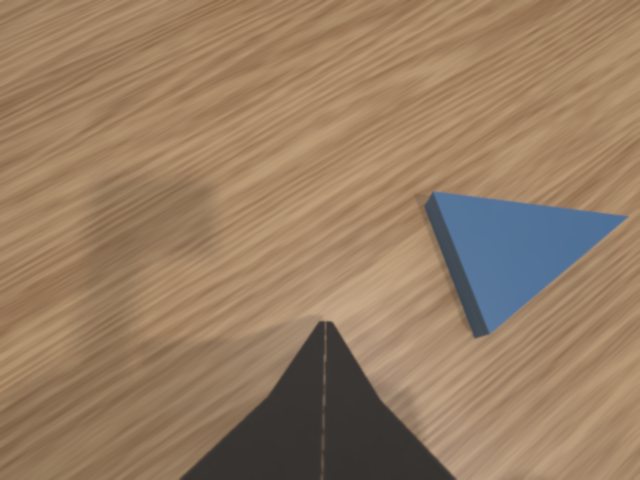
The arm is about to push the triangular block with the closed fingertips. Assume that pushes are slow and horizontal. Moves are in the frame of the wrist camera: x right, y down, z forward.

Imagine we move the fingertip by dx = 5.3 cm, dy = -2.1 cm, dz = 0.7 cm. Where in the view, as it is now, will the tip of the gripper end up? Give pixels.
(476, 262)

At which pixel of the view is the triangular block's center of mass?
(508, 249)

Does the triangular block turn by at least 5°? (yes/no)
no
